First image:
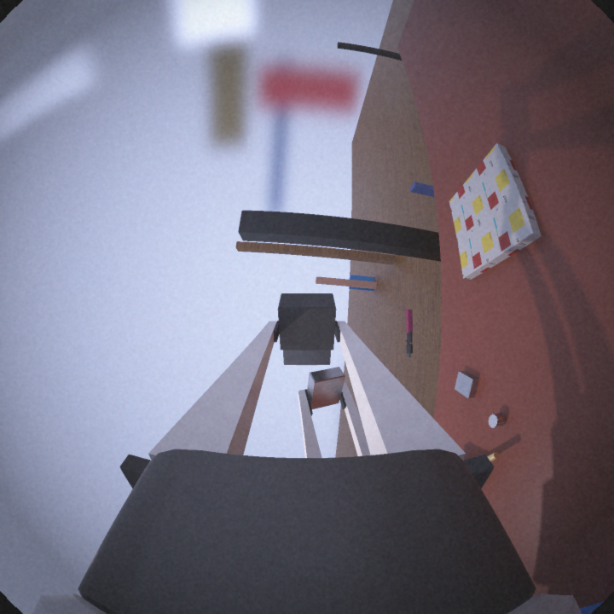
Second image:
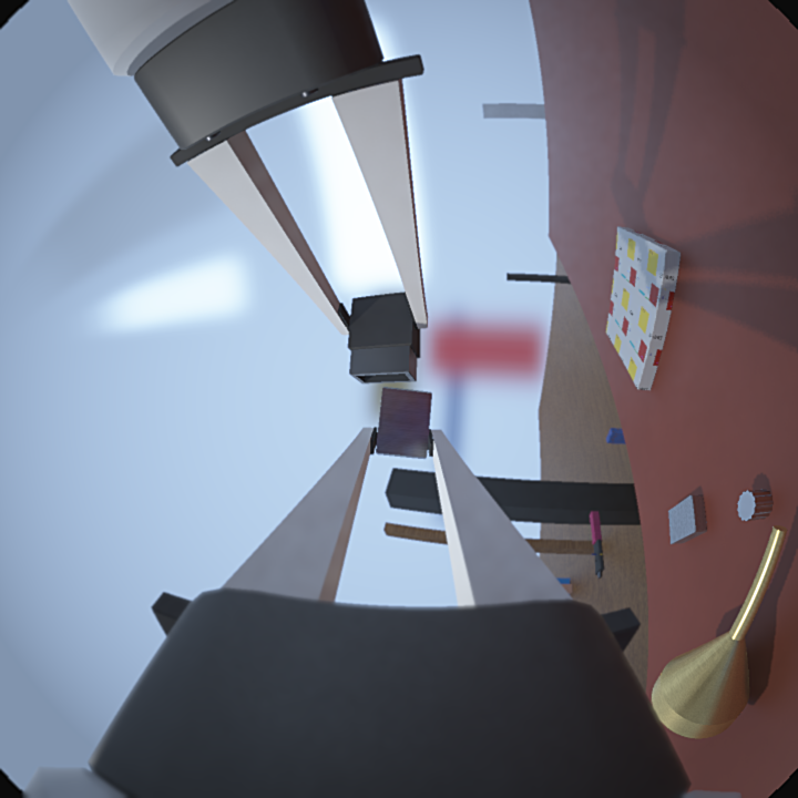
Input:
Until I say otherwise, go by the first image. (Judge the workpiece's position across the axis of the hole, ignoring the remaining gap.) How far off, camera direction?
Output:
6.9 mm too close to the camera.
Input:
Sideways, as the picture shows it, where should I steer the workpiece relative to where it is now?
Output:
Further left
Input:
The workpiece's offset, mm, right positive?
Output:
15.0 mm
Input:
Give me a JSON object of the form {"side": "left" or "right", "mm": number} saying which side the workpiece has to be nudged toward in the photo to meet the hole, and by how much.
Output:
{"side": "left", "mm": 15.0}
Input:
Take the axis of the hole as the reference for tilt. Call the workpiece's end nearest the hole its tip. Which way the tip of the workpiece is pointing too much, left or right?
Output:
It points too much to the right.
